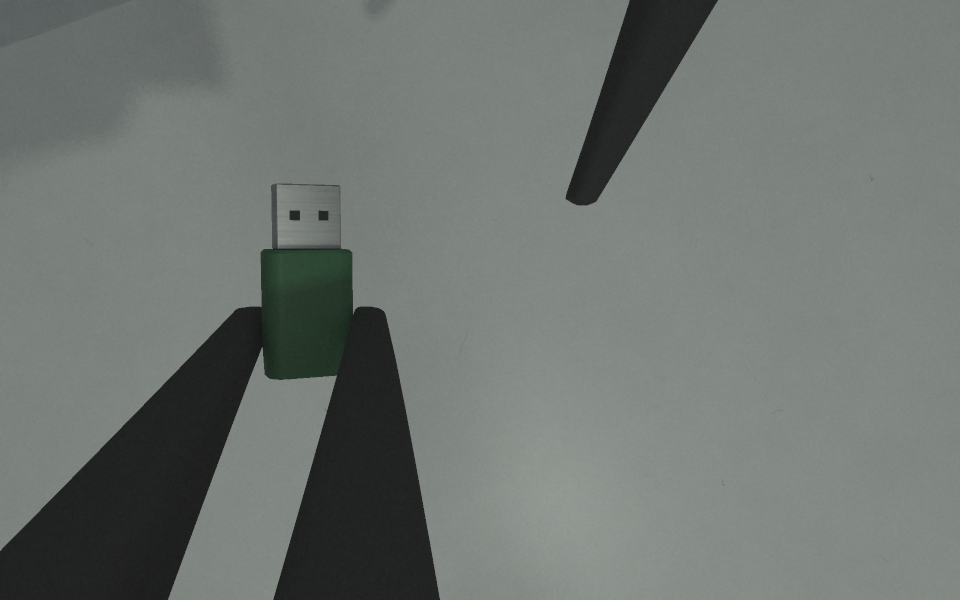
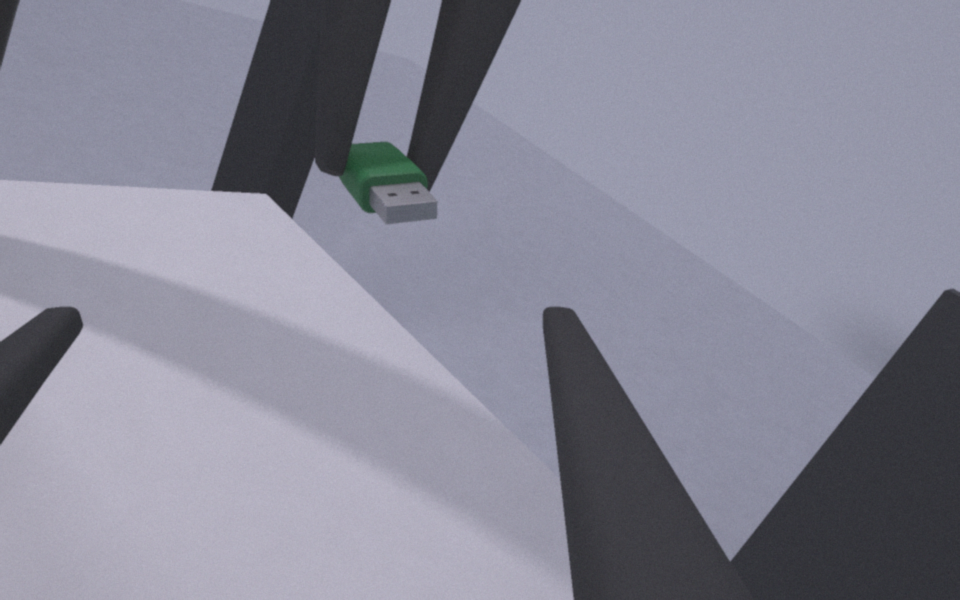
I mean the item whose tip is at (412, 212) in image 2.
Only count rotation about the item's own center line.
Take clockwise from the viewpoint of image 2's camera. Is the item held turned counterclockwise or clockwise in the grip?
Counterclockwise
